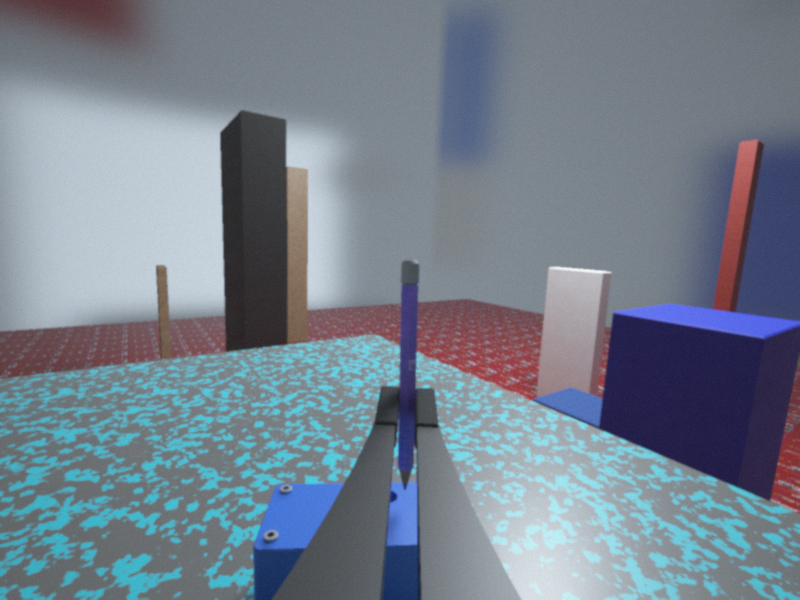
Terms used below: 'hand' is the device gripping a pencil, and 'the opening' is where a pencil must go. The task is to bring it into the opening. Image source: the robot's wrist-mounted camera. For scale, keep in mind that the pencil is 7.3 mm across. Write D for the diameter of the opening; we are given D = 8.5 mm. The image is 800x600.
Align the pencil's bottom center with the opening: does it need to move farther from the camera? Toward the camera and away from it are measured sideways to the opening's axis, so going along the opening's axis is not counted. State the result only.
Yes

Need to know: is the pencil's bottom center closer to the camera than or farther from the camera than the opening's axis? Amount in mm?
Closer, 5 mm

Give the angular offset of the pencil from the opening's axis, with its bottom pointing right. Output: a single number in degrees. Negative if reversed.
1

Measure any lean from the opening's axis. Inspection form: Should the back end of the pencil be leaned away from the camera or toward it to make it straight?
The back end should be leaned 2° toward the camera.

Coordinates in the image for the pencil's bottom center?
(404, 489)

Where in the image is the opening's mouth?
(387, 496)

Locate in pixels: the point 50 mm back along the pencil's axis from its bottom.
(407, 372)

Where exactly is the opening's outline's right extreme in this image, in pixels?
(397, 496)

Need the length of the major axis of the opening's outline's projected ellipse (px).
20 px

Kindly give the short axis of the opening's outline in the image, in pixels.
13 px

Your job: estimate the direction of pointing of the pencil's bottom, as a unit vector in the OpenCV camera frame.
[-0.02, 0.99, 0.12]

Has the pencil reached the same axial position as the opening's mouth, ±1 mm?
No

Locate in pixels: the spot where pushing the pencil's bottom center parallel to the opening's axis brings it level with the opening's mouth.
(404, 504)

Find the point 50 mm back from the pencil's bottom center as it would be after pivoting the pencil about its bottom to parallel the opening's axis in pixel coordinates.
(410, 374)

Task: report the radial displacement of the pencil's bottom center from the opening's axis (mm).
9 mm
